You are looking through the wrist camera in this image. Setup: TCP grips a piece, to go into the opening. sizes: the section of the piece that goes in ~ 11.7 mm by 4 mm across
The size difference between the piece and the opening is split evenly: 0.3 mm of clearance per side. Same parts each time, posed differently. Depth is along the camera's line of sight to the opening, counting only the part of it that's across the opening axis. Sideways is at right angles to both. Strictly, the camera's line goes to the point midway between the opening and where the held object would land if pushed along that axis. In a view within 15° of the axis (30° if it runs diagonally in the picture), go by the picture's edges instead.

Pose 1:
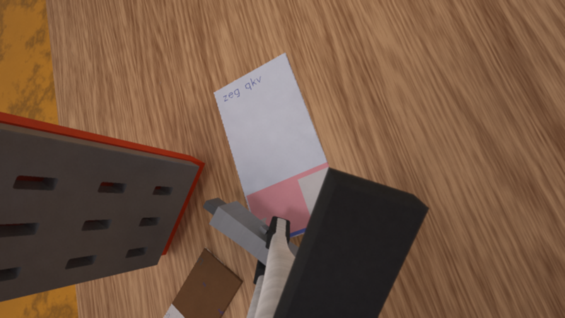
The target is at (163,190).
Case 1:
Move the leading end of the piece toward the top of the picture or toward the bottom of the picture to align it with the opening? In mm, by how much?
7 mm down

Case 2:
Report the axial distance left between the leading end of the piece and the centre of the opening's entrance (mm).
21

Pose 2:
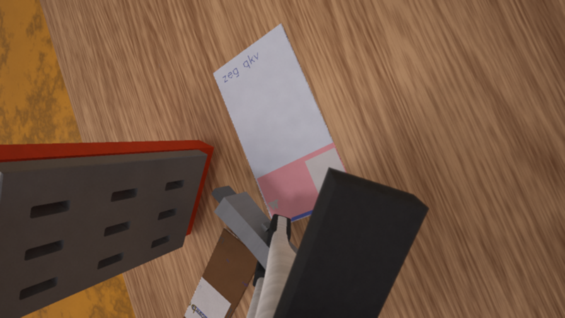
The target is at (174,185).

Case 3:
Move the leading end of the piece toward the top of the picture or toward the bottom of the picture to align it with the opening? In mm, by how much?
9 mm down

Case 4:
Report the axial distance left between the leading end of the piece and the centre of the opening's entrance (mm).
21
